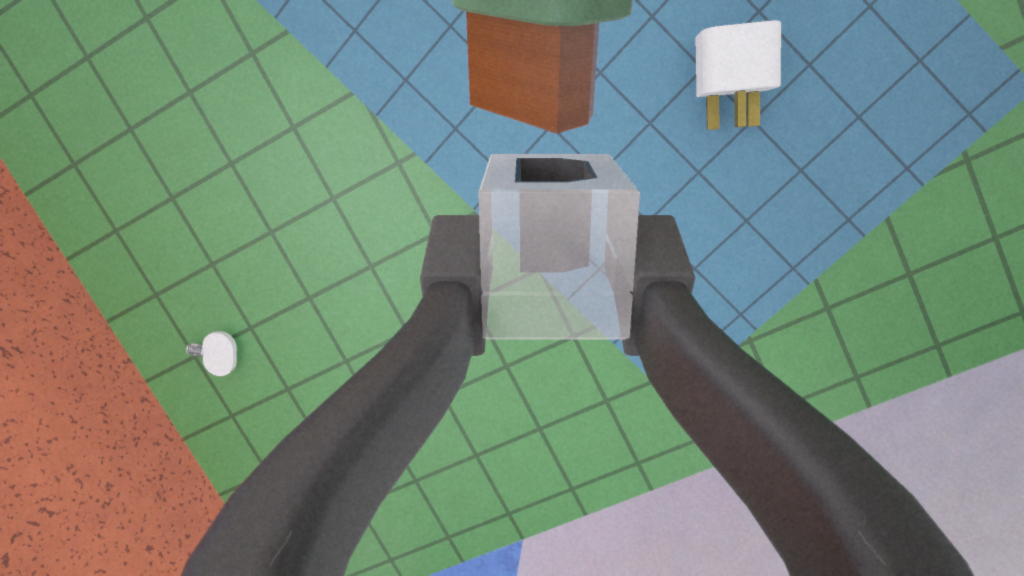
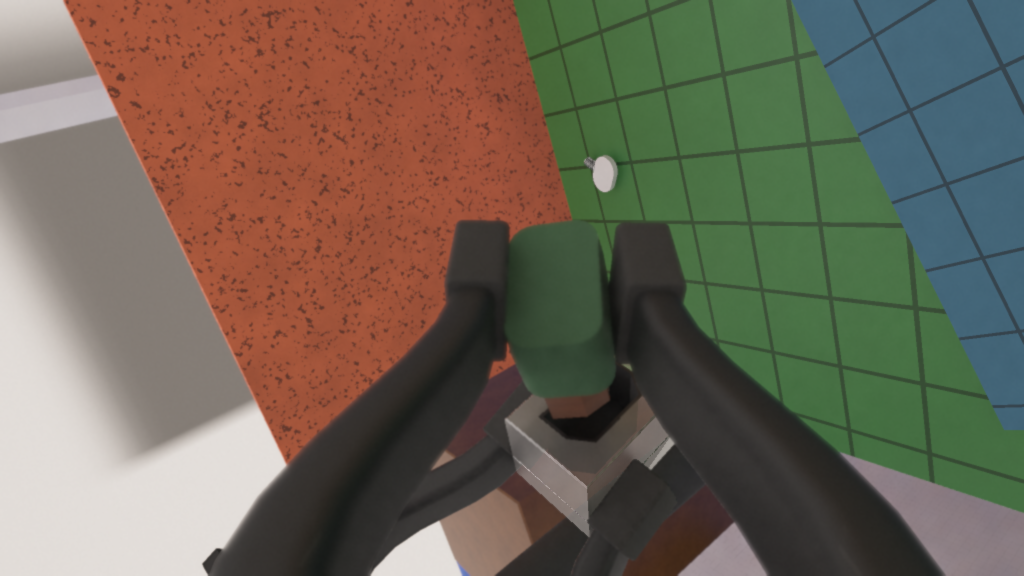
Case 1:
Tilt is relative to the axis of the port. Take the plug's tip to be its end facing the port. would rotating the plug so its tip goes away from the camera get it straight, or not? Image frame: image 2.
no

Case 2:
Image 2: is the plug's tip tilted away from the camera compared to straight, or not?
yes

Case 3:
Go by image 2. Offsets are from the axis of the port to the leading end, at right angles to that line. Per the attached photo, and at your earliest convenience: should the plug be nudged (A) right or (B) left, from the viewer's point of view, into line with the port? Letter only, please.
A

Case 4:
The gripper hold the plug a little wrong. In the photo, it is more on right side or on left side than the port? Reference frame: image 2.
Left side

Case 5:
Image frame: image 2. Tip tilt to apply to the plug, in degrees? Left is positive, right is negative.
+6.7°

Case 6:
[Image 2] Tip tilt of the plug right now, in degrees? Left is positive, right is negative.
-6.7°

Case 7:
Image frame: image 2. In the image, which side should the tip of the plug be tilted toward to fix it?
Left

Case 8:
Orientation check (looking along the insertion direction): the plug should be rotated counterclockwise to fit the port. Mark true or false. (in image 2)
False

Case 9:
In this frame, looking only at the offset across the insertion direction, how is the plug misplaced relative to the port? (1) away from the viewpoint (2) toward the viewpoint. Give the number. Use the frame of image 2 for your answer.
1

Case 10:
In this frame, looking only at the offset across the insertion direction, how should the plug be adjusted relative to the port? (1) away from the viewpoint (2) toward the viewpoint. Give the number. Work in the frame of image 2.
2
